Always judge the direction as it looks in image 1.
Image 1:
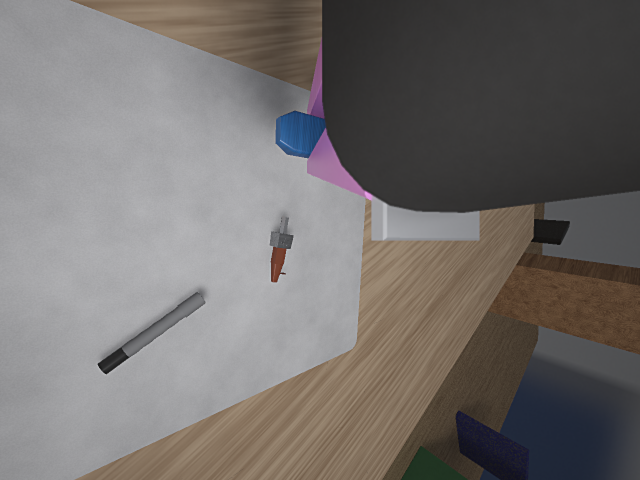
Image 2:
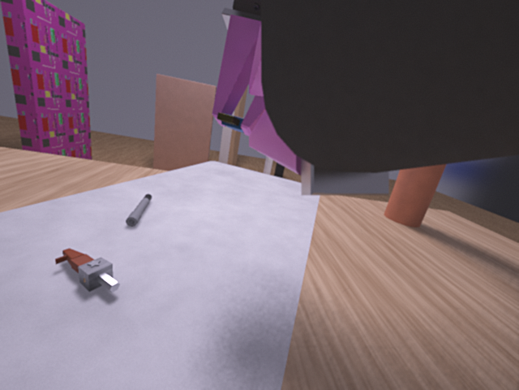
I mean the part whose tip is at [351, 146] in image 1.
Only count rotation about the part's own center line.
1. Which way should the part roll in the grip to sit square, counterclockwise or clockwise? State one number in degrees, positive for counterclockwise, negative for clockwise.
+4
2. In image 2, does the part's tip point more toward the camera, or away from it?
toward
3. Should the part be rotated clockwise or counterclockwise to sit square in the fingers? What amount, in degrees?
counterclockwise, 4°
